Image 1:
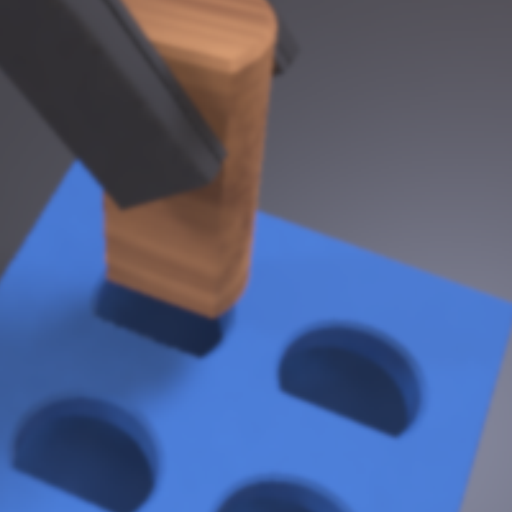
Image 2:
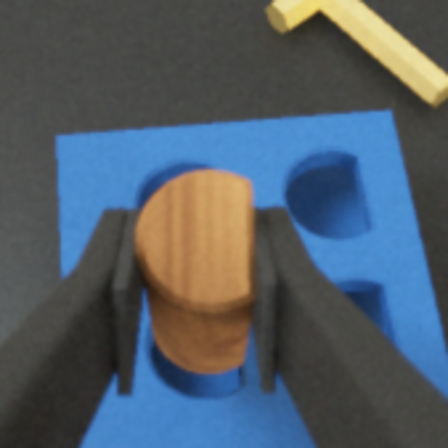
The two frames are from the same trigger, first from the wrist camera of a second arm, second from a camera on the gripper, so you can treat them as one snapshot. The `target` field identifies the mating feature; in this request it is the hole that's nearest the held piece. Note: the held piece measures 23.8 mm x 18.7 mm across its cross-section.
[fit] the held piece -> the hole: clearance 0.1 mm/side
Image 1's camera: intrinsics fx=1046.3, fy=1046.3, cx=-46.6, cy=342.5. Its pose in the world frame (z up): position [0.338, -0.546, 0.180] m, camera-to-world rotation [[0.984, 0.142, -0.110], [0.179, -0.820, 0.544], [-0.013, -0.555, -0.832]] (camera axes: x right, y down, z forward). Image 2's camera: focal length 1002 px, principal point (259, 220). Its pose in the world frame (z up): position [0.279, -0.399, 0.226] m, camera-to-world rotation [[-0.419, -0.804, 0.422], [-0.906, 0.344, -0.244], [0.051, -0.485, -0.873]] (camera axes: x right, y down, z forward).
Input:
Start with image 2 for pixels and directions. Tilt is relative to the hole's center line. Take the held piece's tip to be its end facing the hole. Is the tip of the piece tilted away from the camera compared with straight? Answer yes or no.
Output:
yes

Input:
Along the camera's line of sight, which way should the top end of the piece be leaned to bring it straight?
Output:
Away from the camera

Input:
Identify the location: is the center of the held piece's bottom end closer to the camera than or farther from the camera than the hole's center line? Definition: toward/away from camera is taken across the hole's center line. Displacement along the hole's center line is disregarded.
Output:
Farther

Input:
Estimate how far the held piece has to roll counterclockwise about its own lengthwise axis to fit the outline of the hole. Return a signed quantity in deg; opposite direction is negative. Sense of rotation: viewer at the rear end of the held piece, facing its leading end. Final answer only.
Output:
5
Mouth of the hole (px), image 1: (163, 306)
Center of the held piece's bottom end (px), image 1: (176, 275)
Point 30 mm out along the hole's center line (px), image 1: (192, 194)
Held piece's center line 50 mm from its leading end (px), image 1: (183, 24)
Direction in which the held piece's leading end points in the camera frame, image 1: [0.14, 0.62, 0.77]
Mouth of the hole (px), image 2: (205, 342)
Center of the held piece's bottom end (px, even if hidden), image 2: (209, 317)
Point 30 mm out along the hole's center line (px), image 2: (205, 282)
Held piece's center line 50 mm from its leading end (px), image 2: (211, 238)
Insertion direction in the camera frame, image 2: [-0.05, 0.49, 0.87]
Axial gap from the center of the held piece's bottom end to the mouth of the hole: 10.9 mm
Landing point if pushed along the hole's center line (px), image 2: (208, 337)
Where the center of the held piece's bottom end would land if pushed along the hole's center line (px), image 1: (166, 312)

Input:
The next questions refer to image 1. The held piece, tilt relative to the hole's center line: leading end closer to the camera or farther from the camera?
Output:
Closer
